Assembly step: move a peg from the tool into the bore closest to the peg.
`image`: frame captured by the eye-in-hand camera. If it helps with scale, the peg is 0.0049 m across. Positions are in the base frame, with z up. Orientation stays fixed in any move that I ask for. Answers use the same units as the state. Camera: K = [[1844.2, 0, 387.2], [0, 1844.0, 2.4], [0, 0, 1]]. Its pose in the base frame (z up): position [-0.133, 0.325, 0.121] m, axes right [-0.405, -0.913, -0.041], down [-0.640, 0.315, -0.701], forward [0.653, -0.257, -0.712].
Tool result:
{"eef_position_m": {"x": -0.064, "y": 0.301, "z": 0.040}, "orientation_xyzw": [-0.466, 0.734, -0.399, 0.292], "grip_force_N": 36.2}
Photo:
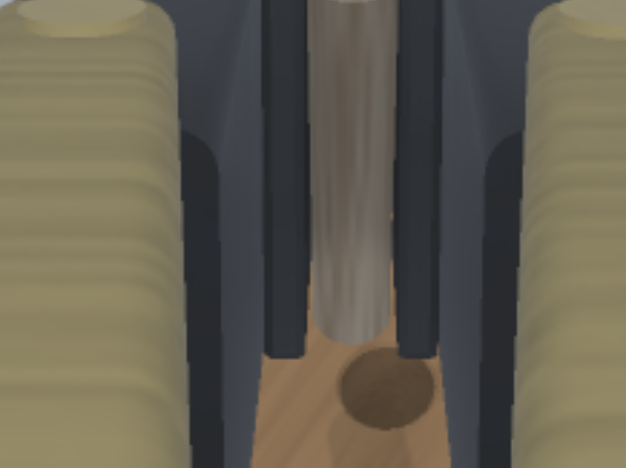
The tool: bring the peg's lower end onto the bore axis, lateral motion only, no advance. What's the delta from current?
{"x": -0.002, "y": -0.001, "z": 0.000}
